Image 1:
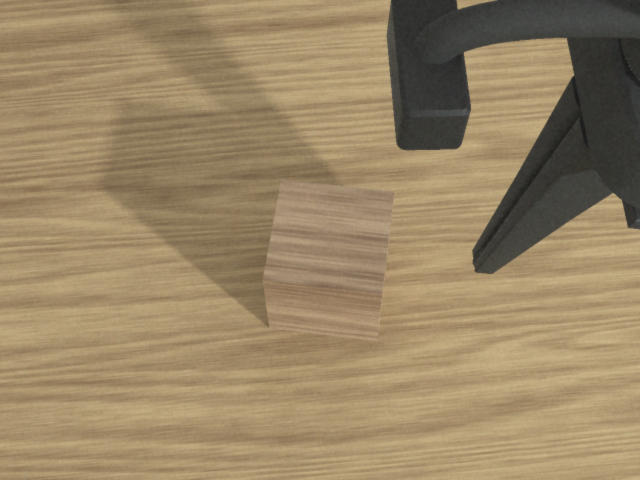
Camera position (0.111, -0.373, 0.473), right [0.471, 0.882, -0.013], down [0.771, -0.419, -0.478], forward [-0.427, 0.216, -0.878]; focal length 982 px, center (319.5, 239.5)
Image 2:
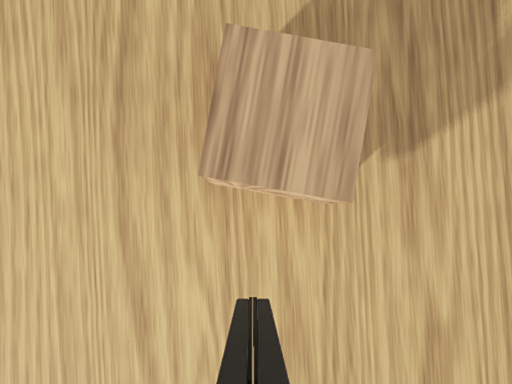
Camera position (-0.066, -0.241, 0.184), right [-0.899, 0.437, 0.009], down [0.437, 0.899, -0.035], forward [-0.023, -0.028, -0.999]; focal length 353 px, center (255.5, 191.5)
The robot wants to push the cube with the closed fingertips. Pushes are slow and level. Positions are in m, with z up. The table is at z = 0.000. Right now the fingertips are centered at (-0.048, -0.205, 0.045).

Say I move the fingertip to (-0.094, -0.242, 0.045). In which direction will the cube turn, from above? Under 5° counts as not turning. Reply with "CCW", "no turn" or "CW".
CCW

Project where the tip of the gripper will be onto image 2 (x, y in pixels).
(318, 171)

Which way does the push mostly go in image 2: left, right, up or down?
up

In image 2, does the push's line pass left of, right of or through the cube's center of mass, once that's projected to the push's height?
Right of it
